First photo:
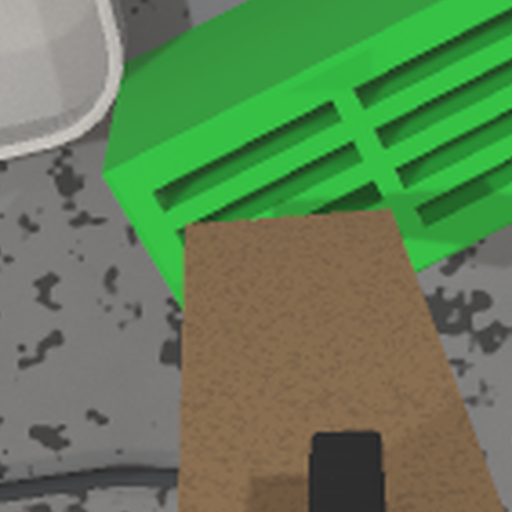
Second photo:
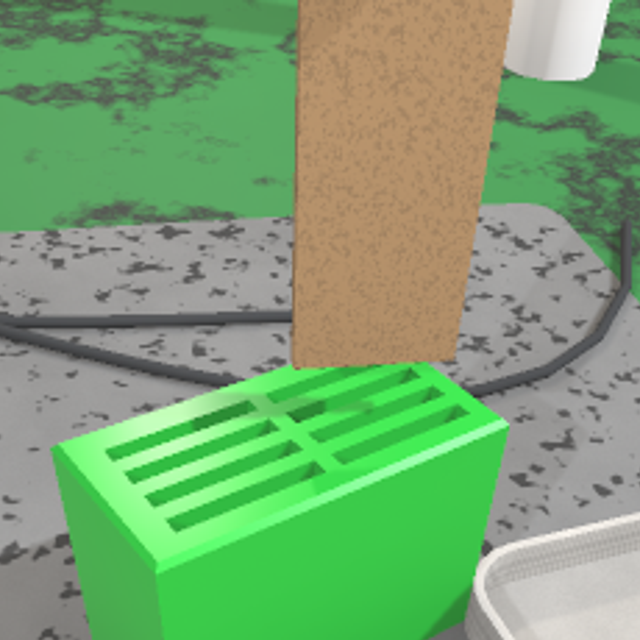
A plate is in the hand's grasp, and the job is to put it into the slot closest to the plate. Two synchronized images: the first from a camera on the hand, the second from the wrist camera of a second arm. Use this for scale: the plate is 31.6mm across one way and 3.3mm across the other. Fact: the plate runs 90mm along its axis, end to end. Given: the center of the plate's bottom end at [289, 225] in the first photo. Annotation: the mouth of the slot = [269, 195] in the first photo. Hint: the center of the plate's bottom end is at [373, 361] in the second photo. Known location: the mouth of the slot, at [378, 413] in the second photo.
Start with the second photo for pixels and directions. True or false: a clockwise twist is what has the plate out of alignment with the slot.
True
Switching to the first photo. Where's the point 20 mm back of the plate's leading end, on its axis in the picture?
[300, 289]
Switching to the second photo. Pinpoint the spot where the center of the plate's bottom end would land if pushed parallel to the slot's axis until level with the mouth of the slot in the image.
[368, 415]
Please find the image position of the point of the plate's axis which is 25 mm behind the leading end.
[385, 230]
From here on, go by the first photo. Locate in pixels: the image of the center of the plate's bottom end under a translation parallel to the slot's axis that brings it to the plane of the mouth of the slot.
[283, 193]
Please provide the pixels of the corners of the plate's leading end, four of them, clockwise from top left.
[184, 223], [390, 208], [391, 227], [185, 243]
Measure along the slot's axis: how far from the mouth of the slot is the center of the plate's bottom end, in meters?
0.0122 m
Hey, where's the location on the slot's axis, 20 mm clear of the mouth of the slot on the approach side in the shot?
[278, 252]
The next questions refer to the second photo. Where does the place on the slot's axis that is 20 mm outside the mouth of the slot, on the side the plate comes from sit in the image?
[387, 321]
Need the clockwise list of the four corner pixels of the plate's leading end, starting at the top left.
[290, 360], [449, 352], [453, 361], [293, 370]
